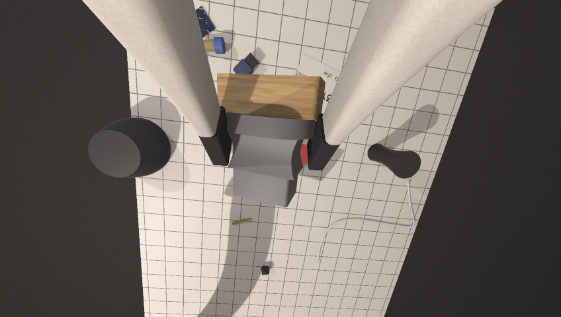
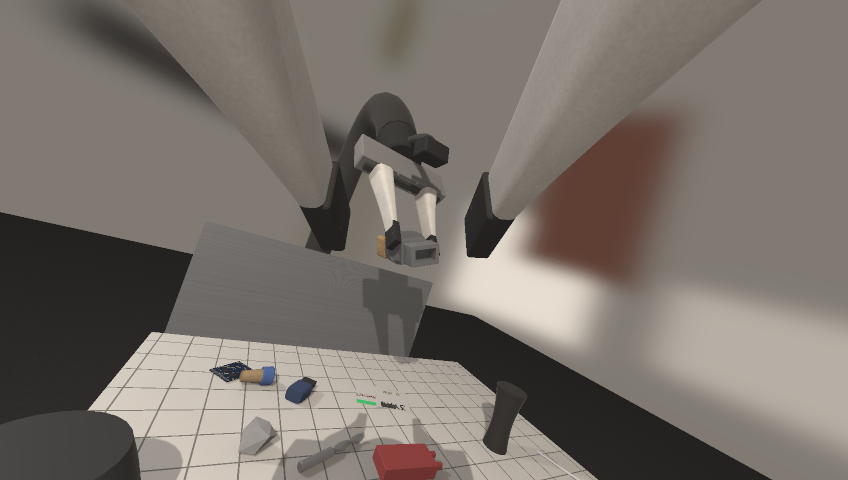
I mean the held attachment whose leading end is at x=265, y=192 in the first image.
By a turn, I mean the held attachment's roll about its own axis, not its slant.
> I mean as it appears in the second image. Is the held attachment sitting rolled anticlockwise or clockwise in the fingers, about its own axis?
Anticlockwise

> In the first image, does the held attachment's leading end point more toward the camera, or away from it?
Away

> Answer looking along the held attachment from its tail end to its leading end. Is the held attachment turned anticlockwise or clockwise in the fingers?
Clockwise
